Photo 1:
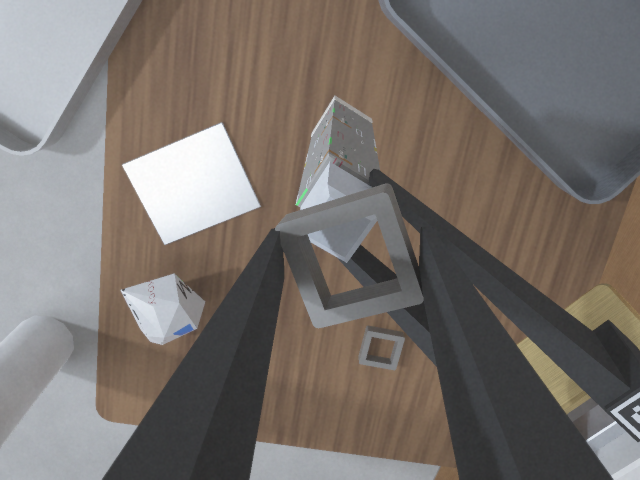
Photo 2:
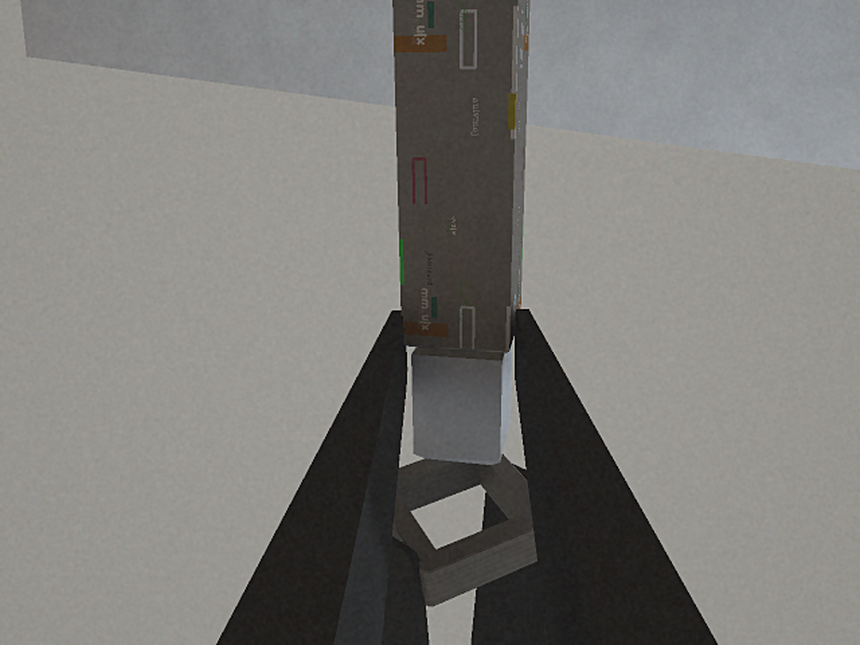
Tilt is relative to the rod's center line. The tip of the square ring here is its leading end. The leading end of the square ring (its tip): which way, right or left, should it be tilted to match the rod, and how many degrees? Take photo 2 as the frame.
Right, 2°
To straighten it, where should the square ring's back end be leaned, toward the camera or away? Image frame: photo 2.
It should be leaned toward the camera.
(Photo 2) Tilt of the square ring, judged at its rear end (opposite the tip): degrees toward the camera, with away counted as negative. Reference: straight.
-10°
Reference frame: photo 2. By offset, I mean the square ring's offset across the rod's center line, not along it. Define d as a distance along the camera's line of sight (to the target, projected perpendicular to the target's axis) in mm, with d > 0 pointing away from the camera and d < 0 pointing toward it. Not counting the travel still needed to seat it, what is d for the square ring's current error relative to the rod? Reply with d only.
-5.4
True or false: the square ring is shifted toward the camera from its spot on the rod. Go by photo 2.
True
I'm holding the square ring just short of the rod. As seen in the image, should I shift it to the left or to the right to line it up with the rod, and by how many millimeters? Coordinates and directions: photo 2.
To the right, 0.9 mm
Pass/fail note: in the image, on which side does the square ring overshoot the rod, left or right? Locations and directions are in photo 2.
Left
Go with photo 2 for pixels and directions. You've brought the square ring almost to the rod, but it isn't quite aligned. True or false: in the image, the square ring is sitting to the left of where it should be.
True
